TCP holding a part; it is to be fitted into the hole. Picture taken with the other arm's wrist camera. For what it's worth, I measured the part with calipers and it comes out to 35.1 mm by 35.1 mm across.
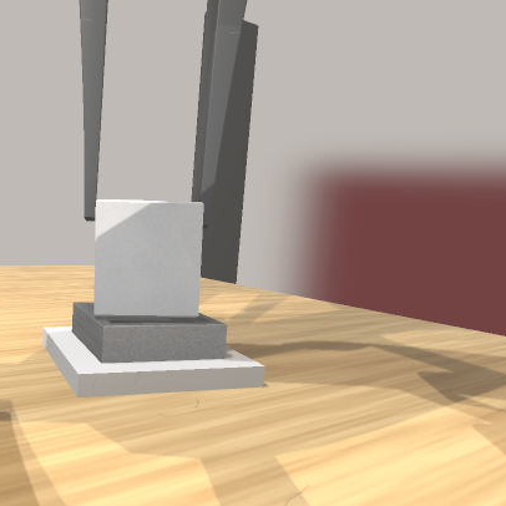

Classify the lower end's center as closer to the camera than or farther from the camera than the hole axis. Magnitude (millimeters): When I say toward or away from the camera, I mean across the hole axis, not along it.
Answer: Can't tell exactly from this view: somewhere between 3 mm closer and 8 mm farther. I'd look again from closer, or from another side.

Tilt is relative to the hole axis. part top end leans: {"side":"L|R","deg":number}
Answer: {"side":"L","deg":2}

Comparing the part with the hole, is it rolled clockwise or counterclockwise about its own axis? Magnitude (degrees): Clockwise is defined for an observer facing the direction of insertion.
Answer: clockwise, 15°

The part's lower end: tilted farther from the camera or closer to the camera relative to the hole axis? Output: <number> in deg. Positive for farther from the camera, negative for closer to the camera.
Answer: 1

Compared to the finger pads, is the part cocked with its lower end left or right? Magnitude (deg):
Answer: right, 2°

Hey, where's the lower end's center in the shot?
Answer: (142, 307)

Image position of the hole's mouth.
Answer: (144, 312)

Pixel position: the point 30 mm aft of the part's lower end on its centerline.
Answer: (144, 225)

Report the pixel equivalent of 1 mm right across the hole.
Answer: 2.7

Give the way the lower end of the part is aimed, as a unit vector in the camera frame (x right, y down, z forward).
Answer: [-0.02, 0.99, 0.15]

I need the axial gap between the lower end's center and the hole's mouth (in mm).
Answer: 2 mm

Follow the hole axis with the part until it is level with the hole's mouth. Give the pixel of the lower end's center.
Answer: (141, 312)

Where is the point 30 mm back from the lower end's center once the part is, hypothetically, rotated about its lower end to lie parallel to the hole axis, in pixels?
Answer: (147, 225)
